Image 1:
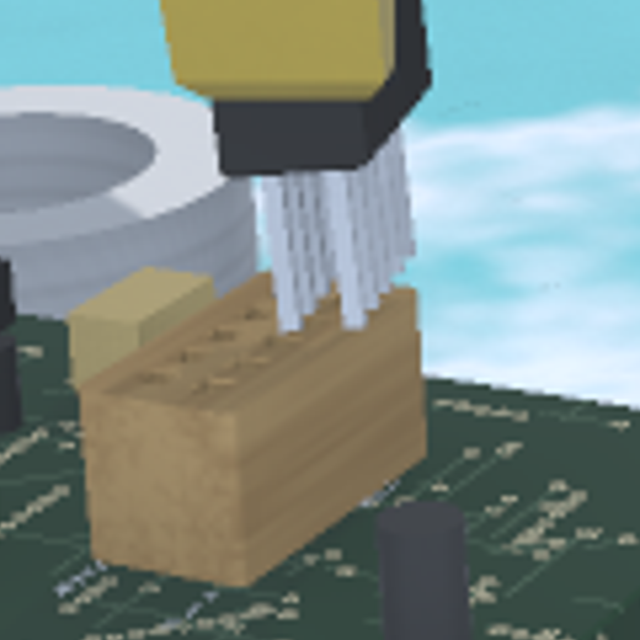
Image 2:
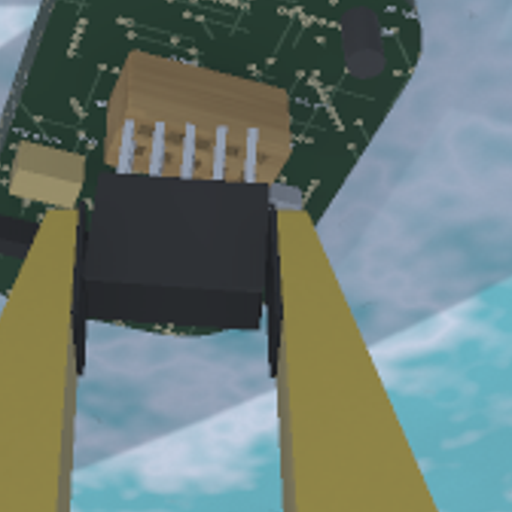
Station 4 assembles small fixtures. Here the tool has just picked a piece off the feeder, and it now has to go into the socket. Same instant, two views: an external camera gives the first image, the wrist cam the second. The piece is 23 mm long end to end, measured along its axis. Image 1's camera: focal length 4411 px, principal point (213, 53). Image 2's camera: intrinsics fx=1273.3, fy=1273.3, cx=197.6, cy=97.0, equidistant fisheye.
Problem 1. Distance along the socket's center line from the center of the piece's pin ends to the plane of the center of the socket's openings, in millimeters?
2 mm
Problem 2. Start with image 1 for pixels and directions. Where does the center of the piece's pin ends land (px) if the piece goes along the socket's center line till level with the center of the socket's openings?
(353, 333)
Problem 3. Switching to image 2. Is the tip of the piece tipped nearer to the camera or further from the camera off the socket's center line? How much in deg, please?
4° nearer
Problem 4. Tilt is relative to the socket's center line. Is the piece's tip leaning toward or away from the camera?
It's leaning toward the camera.
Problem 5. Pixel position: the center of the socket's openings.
(197, 155)
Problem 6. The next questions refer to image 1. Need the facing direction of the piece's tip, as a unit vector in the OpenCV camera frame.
[0.13, 0.97, 0.19]
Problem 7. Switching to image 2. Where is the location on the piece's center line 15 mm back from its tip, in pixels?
(179, 243)
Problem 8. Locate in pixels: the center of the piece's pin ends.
(191, 137)
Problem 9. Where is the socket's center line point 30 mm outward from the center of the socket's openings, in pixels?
(200, 364)
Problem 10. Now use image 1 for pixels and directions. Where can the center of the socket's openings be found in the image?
(251, 337)
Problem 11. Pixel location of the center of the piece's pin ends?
(350, 292)
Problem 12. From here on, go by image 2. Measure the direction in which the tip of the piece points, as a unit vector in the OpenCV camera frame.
[0.08, -0.74, 0.67]
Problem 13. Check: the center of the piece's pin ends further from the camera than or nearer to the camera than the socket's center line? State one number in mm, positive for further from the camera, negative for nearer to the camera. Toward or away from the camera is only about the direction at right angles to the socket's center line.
-6
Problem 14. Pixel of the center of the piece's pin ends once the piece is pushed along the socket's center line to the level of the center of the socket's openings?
(190, 122)
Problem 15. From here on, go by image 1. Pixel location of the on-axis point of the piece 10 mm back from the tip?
(328, 114)
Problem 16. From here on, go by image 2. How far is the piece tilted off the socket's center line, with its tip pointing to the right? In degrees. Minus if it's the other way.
5
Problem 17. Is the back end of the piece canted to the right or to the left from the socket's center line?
left
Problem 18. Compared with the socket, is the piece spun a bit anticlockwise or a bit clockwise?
anticlockwise
